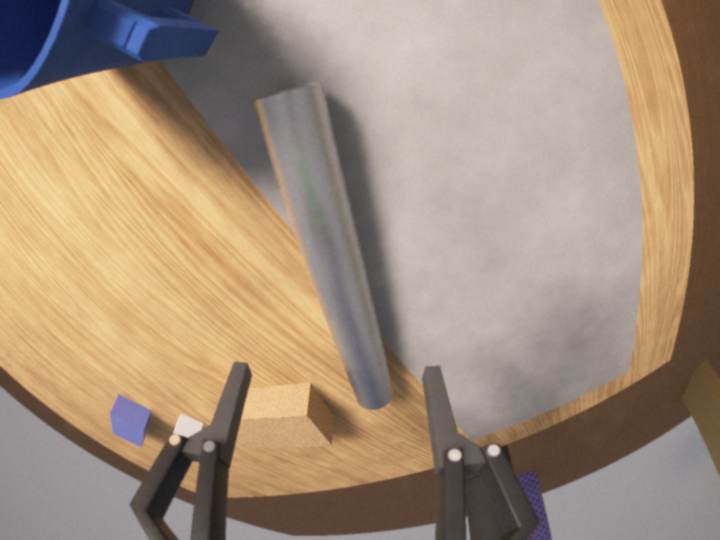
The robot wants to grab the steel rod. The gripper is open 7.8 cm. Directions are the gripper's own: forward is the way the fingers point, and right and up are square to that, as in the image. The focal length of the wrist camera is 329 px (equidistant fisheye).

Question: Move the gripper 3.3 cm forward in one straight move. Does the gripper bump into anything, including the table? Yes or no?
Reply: No

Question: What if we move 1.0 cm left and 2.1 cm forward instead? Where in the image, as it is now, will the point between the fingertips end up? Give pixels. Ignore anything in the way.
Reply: [316, 337]

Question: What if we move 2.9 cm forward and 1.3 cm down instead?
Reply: [339, 342]

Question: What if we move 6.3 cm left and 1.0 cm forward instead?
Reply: [210, 348]

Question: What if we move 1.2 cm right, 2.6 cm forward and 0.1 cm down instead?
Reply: [362, 332]

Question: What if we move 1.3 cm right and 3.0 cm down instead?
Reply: [364, 407]

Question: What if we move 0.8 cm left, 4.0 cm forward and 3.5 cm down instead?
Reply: [327, 353]

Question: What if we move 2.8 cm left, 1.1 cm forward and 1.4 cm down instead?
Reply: [281, 369]
